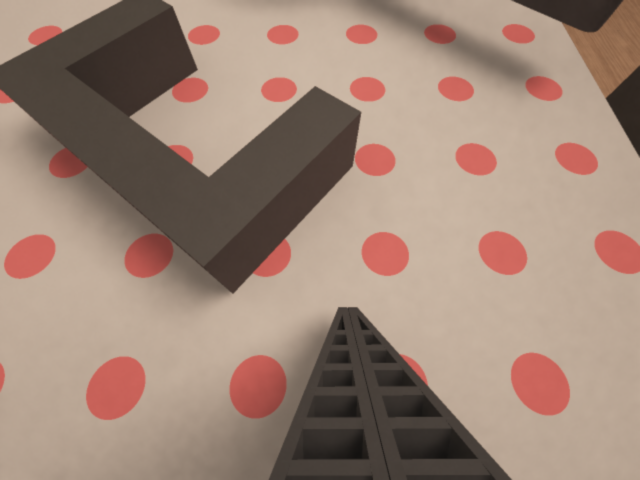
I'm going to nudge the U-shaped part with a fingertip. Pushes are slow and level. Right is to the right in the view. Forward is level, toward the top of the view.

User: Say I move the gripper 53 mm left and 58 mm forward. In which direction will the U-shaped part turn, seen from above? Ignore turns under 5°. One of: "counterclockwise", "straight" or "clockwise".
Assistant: straight
